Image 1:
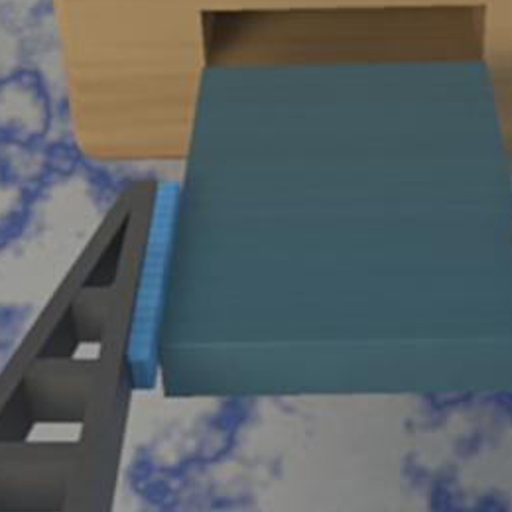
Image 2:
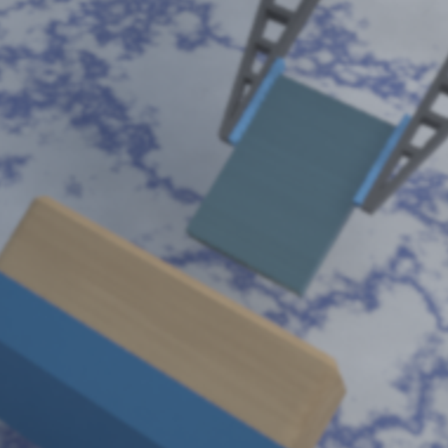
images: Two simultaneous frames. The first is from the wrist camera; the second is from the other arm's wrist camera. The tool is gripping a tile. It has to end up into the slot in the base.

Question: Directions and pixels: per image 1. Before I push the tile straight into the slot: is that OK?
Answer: Yes. It's lined up and straight, so slide it straight in.
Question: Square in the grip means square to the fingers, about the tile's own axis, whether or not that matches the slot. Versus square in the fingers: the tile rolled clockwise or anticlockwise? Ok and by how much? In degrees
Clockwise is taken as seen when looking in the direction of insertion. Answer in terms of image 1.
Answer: 0 degrees
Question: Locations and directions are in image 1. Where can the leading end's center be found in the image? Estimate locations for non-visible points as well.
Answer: (344, 86)
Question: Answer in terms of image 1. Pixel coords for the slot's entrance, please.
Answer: (343, 38)
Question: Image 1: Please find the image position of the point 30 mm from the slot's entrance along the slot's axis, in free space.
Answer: (346, 176)
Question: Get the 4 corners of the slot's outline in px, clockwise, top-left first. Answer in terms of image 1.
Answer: (199, 10), (486, 4), (483, 65), (205, 70)
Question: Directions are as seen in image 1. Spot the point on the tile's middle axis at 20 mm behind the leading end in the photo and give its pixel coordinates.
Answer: (346, 186)
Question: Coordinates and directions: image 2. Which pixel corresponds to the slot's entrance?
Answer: (218, 305)
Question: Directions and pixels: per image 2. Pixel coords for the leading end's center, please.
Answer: (242, 264)
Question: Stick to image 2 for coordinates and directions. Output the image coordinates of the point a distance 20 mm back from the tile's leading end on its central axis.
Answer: (283, 195)
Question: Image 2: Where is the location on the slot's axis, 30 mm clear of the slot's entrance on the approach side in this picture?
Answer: (279, 201)
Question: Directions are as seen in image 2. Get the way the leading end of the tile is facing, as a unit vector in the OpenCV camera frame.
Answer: [-0.52, 0.85, -0.06]
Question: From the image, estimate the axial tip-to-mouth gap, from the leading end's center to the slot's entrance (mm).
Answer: 11.7
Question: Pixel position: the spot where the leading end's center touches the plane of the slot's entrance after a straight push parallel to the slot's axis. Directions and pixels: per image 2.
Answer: (218, 305)
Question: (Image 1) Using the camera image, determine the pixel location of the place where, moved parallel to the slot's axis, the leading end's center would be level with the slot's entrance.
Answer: (343, 38)
